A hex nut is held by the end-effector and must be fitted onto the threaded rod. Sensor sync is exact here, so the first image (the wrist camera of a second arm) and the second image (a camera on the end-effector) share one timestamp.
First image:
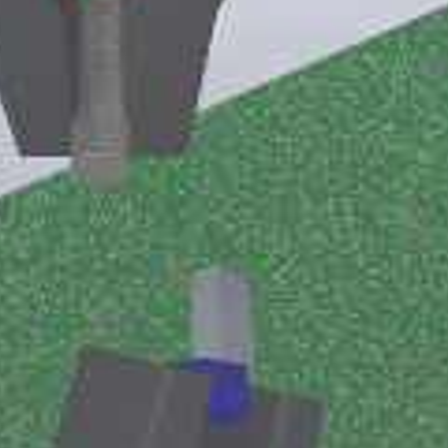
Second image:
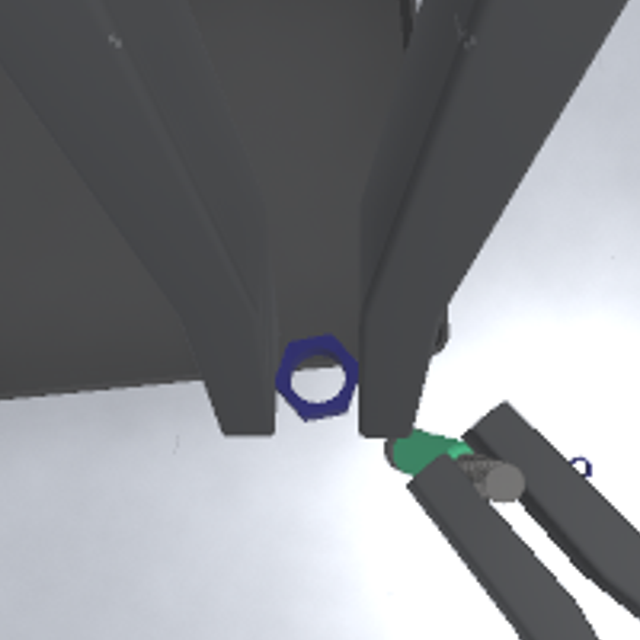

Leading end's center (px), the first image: (203, 369)
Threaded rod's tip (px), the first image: (99, 170)
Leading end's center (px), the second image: (318, 382)
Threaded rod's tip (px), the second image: (504, 484)
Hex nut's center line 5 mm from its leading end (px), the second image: (317, 375)
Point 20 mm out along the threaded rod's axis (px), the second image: (546, 499)
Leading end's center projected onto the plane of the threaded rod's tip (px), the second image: (312, 381)
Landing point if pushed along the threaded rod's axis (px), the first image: (202, 308)
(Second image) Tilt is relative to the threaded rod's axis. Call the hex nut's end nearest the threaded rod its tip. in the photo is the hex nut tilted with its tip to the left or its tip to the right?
right
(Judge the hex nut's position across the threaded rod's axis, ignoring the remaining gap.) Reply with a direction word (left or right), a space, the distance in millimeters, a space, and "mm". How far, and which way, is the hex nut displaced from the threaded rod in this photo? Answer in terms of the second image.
left 27 mm
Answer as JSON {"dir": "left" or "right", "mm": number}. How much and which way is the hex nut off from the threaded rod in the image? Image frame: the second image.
{"dir": "left", "mm": 27}
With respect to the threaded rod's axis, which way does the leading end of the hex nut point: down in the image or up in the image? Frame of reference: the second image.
Down
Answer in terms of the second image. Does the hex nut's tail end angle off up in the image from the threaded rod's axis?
Yes
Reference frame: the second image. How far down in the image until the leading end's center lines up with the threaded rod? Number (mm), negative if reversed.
14
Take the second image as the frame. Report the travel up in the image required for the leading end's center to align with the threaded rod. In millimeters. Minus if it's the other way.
-14
